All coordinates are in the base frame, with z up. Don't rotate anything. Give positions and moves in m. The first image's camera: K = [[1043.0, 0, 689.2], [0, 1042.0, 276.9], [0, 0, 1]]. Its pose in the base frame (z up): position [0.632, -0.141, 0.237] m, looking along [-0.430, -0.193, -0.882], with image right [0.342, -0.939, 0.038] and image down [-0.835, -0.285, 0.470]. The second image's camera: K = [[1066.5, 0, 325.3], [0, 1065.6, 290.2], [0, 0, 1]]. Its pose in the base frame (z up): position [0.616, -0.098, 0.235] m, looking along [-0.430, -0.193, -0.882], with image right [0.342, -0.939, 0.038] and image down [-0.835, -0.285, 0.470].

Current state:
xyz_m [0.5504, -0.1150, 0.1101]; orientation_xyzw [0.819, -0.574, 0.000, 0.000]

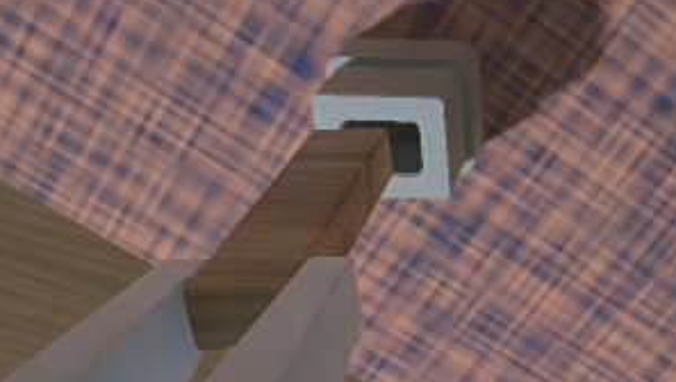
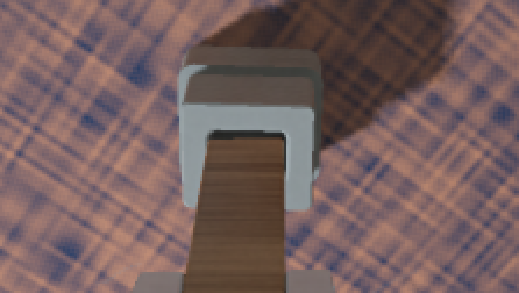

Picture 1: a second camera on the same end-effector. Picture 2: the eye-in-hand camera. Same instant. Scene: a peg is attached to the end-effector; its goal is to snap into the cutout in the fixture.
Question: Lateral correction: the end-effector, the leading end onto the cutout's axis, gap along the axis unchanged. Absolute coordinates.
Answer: [0.5434, -0.1170, 0.1101]
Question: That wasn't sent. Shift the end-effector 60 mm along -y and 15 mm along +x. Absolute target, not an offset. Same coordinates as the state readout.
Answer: [0.5654, -0.1750, 0.1101]
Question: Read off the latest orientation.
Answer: [0.819, -0.574, 0.000, 0.000]
